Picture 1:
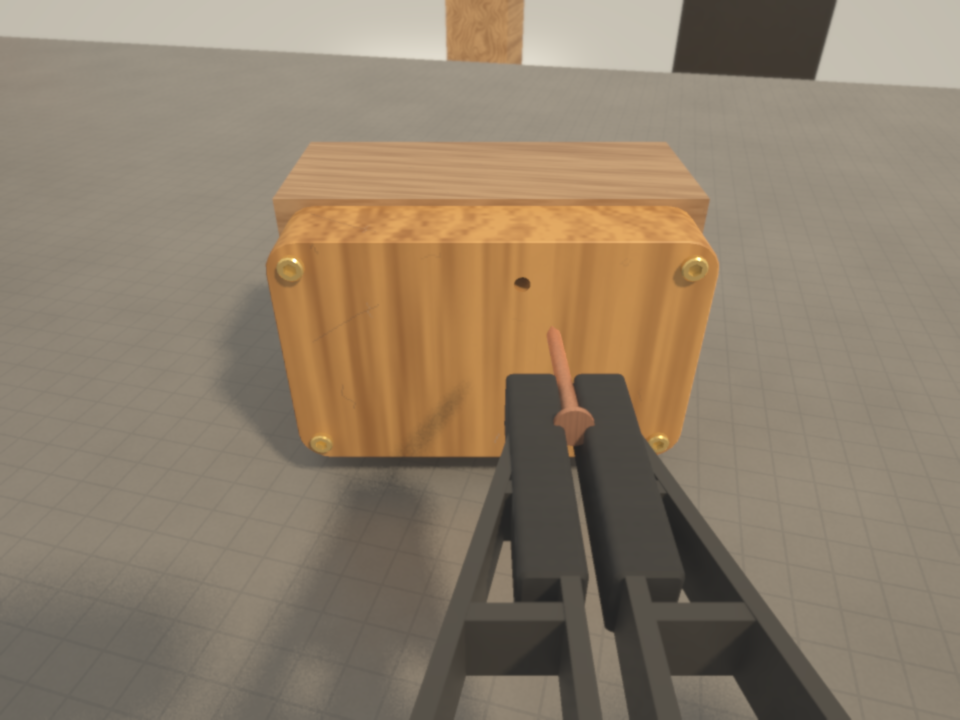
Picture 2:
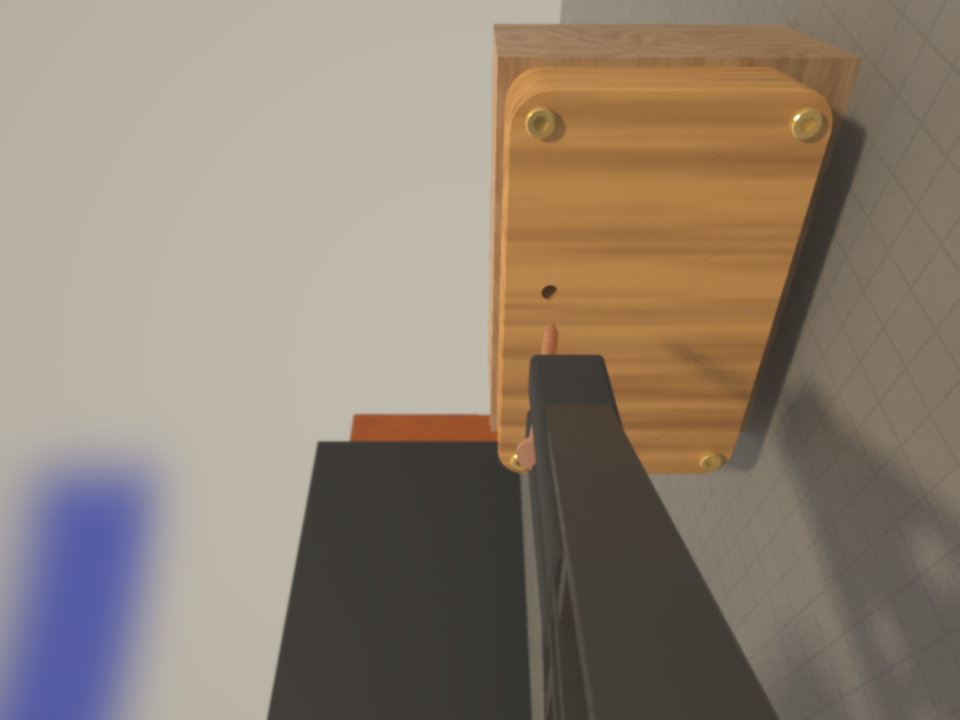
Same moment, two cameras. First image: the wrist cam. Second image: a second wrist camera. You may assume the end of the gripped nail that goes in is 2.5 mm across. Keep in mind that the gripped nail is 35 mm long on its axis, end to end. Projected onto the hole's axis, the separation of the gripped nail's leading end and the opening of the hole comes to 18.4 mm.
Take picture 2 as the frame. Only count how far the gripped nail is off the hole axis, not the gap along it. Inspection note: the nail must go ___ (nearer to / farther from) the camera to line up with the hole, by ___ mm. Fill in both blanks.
Farther from, 4.4 mm
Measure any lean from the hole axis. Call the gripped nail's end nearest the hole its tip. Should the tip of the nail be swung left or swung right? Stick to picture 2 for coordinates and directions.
It should be swung left.
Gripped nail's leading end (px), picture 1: (551, 326)
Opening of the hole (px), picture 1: (522, 284)
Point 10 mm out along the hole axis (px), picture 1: (525, 309)
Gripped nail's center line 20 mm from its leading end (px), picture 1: (562, 378)
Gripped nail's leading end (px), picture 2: (552, 322)
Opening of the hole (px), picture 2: (549, 292)
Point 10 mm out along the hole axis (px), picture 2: (554, 317)
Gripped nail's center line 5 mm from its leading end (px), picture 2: (550, 337)
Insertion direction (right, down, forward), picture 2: [0.00, -0.58, 0.82]
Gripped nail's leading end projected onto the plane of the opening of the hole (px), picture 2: (544, 274)
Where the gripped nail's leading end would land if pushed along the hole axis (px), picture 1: (543, 278)
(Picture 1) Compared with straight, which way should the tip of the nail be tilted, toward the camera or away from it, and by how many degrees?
Toward the camera, 9°
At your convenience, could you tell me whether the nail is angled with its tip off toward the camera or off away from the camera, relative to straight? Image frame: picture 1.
Away
